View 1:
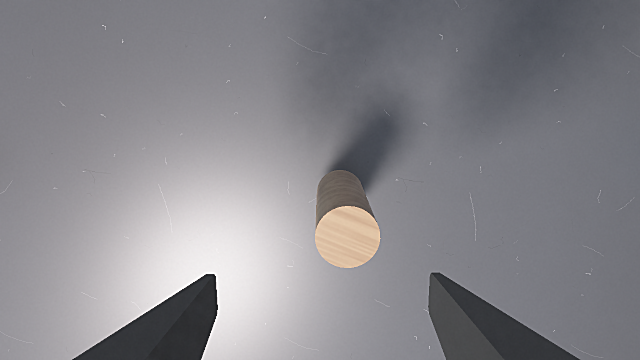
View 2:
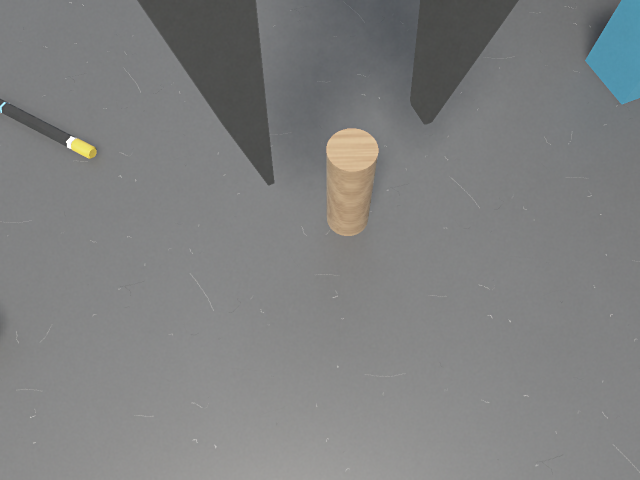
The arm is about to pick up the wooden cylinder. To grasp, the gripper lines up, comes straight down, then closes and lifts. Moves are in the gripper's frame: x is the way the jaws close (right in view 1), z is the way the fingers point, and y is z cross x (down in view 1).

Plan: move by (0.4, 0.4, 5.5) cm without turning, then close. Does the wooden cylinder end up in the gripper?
Yes

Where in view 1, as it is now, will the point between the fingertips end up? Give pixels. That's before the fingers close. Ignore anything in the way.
(332, 240)
